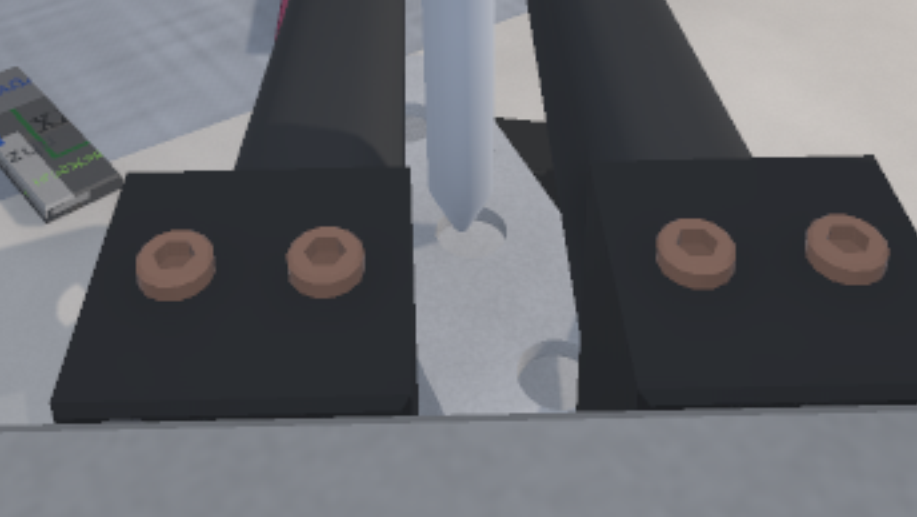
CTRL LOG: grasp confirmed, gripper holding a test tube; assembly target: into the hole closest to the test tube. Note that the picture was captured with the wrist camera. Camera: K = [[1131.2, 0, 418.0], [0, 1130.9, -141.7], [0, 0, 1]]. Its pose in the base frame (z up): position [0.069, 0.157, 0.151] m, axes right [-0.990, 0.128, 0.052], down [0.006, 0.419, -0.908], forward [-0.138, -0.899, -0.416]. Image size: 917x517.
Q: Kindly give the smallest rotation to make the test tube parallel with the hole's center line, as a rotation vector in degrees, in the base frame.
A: [4, -1, 0]
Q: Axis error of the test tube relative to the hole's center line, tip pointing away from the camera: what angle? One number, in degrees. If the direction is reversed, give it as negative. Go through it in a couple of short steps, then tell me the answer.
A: If it were straight, the test tube would be seen about 46° from end-on
It's seen about 42° from end-on
Its back end leans 46 - 42 = 4° towards the camera, so its tip points away from the camera
Final answer: +4
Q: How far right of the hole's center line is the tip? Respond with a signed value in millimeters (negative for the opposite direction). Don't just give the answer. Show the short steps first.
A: Tip at [461, 225], hole at [471, 230]
Gap along the axis ≈ 1.1 mm
Pushed straight in, it lands at [461, 230]
Its miss has a component of 9.8 px left
Scale that way ≈ 6.57 px/mm
Offset = 9.8 / 6.57 = 1.5 mm
Final answer: -1.5
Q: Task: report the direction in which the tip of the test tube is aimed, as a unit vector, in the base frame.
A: [-0.09, -0.09, -0.99]
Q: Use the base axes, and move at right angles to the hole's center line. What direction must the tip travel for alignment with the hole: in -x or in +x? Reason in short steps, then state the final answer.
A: Move right ≈ 1.5 mm, along [-0.98, 0.16, 0.08]
Move away from the camera ≈ -0.1 mm, along [-0.16, -0.99, 0.03]
x: 1.5 × -0.98 + -0.1 × -0.16 = -1.5 mm
Final answer: -x
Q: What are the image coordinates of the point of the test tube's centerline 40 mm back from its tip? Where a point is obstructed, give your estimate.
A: [458, 17]
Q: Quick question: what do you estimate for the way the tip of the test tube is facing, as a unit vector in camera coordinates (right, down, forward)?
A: [0.03, 0.86, 0.51]
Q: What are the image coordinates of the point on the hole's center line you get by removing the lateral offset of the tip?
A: [471, 225]
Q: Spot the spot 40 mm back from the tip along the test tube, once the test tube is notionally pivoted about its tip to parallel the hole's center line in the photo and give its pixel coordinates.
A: [459, 4]
